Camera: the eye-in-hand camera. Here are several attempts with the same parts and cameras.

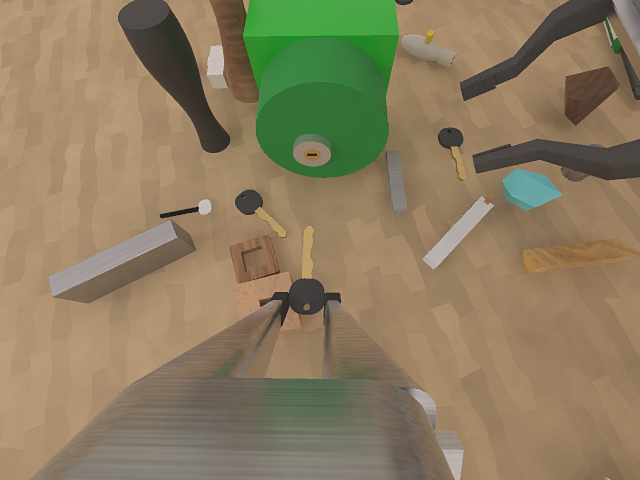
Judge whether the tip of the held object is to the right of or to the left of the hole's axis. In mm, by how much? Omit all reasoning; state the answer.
0 mm
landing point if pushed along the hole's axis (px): (312, 154)

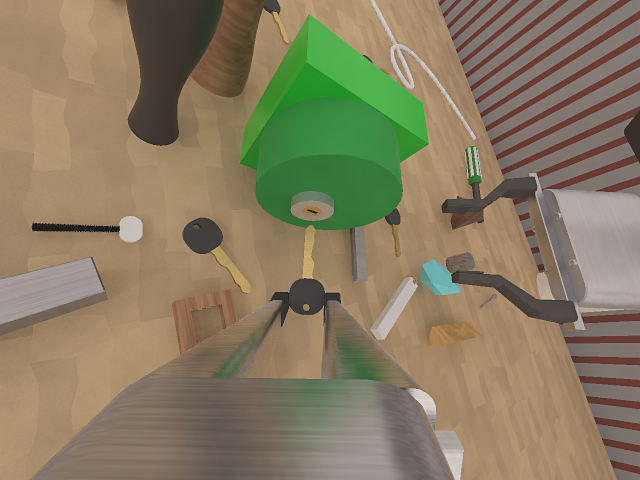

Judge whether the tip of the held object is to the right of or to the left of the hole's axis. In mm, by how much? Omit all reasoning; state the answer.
1 mm left
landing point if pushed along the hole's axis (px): (311, 214)

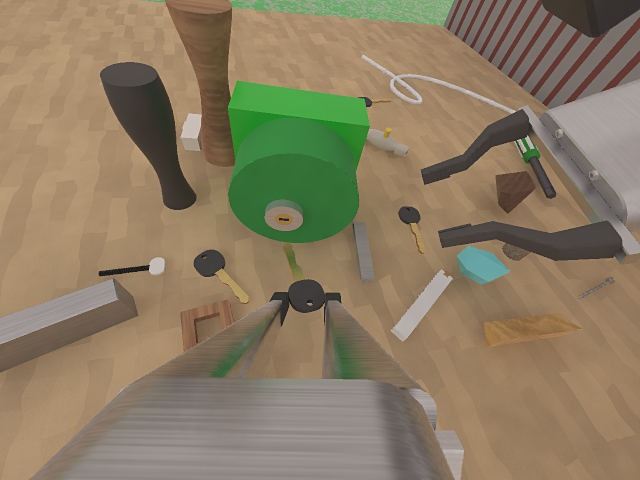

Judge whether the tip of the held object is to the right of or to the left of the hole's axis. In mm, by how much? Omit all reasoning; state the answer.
3 mm right
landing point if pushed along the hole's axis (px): (287, 224)

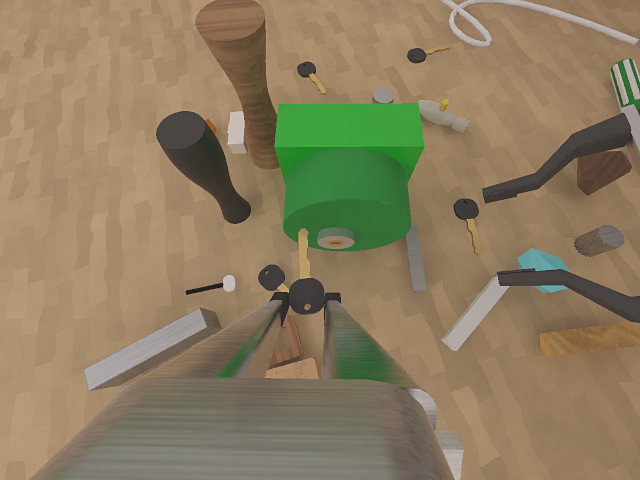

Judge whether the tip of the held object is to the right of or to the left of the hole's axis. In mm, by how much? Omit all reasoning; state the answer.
22 mm left
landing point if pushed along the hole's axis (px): (303, 228)

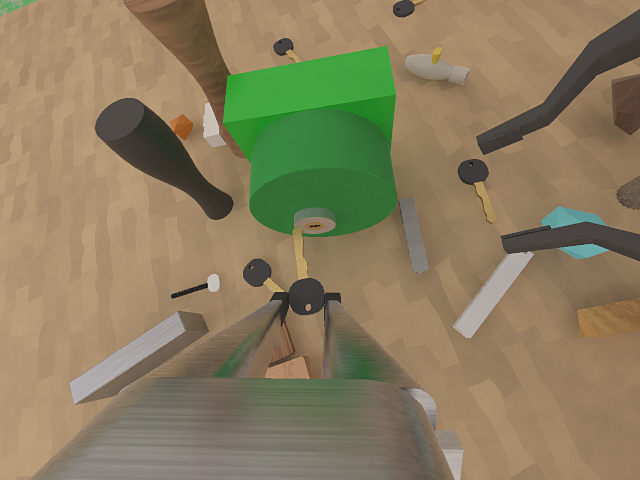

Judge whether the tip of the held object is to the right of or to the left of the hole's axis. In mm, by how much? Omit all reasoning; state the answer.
11 mm left
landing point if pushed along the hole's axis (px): (297, 224)

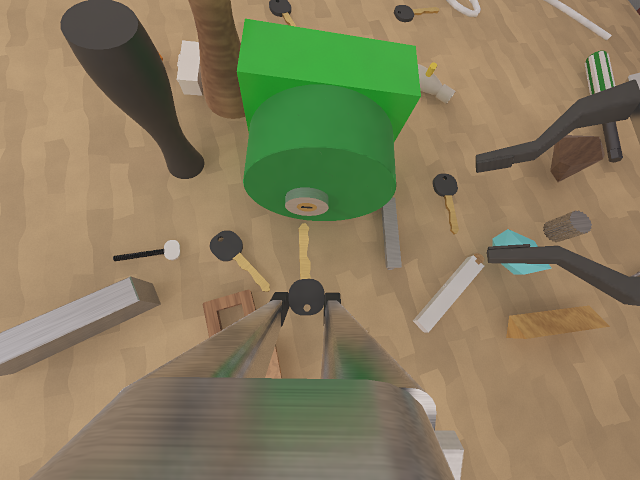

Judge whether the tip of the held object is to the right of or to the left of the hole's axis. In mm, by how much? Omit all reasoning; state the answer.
1 mm left
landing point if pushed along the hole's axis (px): (304, 207)

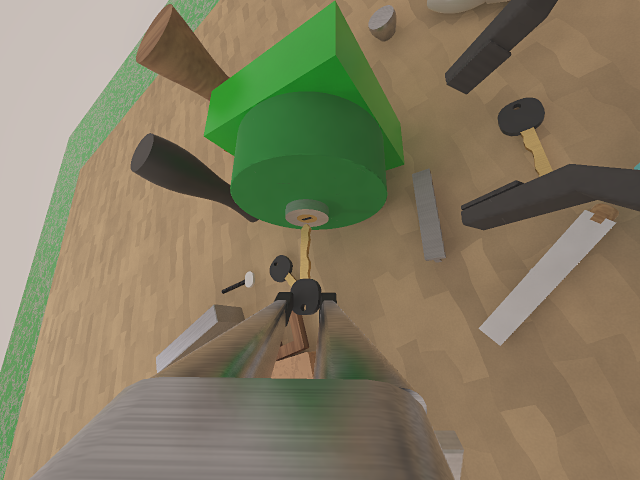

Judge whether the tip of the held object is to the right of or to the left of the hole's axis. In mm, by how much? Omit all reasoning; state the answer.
0 mm
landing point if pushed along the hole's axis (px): (306, 219)

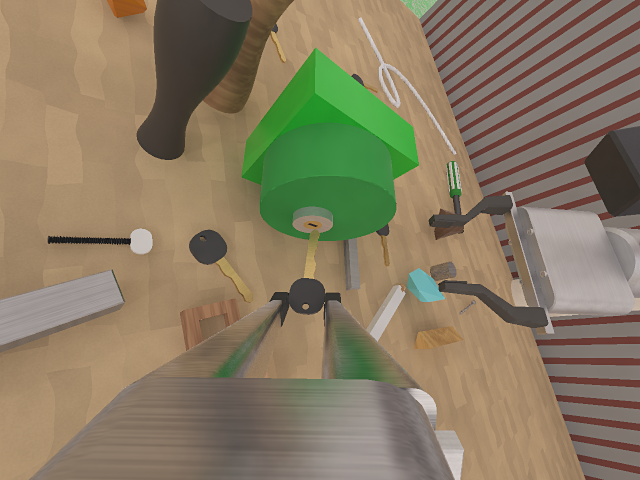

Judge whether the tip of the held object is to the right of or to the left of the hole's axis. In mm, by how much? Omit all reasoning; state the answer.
2 mm right
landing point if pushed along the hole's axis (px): (315, 223)
